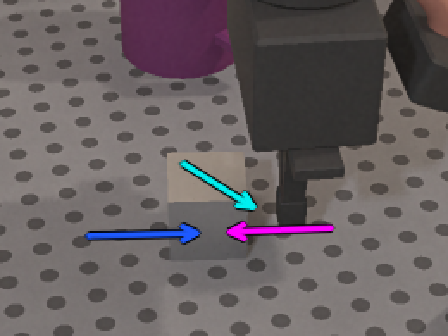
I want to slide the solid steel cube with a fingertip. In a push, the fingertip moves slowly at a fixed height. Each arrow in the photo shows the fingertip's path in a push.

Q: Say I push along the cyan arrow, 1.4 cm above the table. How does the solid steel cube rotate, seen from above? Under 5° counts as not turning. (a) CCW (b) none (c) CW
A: c
